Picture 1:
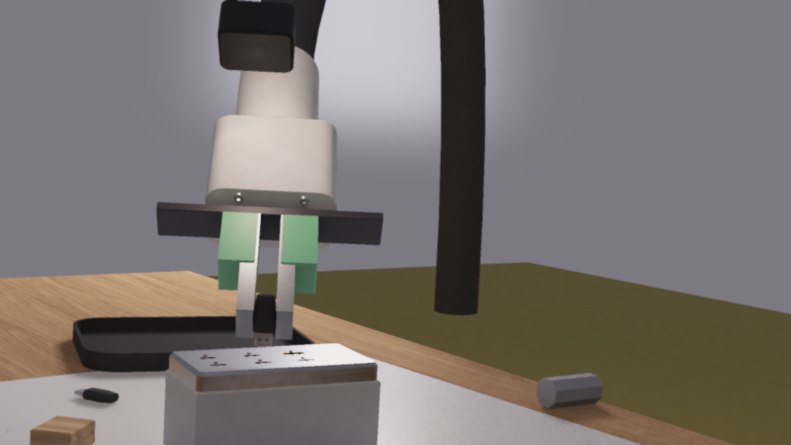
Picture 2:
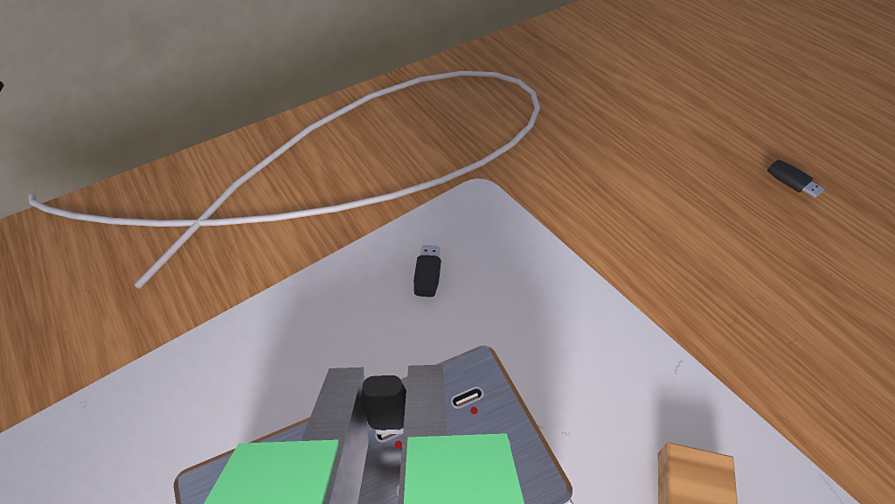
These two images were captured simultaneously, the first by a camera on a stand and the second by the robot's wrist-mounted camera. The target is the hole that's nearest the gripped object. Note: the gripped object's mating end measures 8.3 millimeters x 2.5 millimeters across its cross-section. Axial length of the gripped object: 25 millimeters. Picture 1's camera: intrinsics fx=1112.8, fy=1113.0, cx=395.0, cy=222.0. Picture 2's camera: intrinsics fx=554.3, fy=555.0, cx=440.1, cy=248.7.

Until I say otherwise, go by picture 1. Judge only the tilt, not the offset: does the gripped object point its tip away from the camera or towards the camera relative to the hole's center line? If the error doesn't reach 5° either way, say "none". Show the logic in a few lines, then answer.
If it were straight, the gripped object would be seen about 78° from end-on
It's seen about 77° from end-on
Its rear end leans 78 - 77 = 1° towards the camera, so its tip points away from the camera
Answer: none
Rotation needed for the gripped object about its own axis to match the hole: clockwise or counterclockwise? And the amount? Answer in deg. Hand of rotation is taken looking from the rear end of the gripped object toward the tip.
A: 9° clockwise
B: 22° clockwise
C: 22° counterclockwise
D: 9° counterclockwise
C
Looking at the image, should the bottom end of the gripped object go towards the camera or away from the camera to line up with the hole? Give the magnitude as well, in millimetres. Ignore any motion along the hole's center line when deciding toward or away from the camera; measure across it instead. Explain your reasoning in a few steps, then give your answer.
Picture 1: tip at (263, 346), hole at (263, 362)
Picture 2: tip at (392, 429), hole at (392, 430)
Let g be the gap along the axis, d the offset away from picture 1's camera, and s the offset to the right in picture 1
s ≈ -0.4 mm
In picture 1 it looks 7.9 mm out along the axis: 0.98 g + 0.22 d = 7.9
In picture 2 it looks 0.2 mm out along the axis: 0.36 g - 0.92 d + 0.18 s = 0.2
Solving: g = 7.5 mm, d = 2.6 mm
Answer: 2.6 mm towards
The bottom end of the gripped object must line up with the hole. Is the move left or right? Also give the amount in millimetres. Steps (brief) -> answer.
Tip at (263, 346), hole at (263, 362)
Gap along the axis ≈ 7.5 mm
Pushed straight in, it lands at (262, 361)
Its miss has a component of 0.8 px left
Scale that way ≈ 2.08 px/mm
Offset = 0.8 / 2.08 = 0.4 mm
Answer: 0.4 mm right
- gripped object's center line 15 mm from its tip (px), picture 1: (264, 315)
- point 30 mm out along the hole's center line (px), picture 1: (265, 301)
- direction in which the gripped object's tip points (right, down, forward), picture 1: [-0.07, 0.99, 0.12]
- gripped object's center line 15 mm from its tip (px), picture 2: (386, 404)
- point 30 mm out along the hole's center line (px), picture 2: (382, 382)
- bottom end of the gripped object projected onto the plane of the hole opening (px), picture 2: (394, 439)
